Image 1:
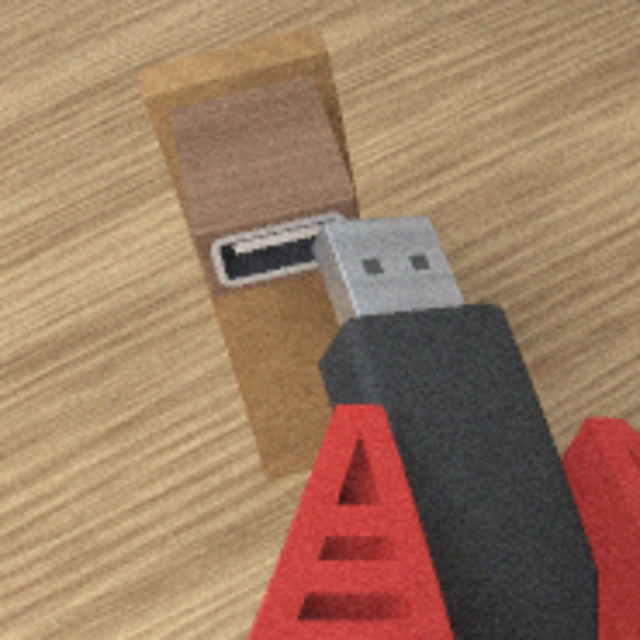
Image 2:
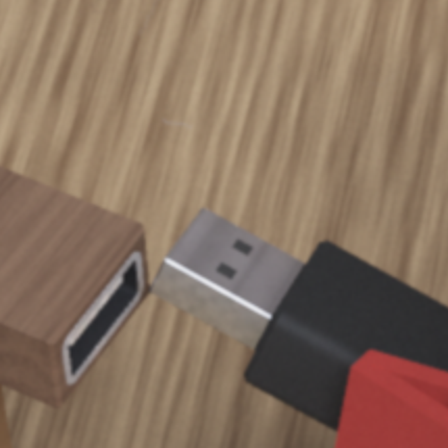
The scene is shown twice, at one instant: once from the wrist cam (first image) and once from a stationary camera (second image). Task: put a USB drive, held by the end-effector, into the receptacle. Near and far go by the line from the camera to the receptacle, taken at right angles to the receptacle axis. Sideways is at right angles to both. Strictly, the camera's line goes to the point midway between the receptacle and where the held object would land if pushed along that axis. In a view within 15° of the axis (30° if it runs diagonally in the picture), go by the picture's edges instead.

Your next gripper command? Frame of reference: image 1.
Swing the USB drive's back end 3.9° left and 18.2° closer to the camera, pivoting on its tip. Turn it 21.9° counterclockwise, as seen from its back end. Shift the USB drive 9.4 mm left and 1.9 mm farther from the camera. Then slide it straight in.
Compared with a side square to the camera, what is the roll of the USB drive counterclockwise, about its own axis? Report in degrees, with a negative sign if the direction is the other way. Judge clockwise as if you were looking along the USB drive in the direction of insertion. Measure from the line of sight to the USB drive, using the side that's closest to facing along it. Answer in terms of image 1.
-31.1
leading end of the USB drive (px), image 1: (370, 229)
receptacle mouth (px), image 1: (281, 250)
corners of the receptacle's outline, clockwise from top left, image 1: (217, 245), (336, 217), (343, 254), (228, 281)
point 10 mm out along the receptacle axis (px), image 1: (297, 316)
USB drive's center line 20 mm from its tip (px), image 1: (436, 407)
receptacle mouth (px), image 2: (103, 317)
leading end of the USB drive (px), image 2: (175, 248)
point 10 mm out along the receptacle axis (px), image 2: (192, 354)
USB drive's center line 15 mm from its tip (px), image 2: (308, 321)
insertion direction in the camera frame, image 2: [-0.89, -0.37, 0.26]
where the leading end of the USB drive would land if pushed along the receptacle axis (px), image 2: (151, 238)
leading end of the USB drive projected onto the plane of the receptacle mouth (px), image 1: (364, 212)
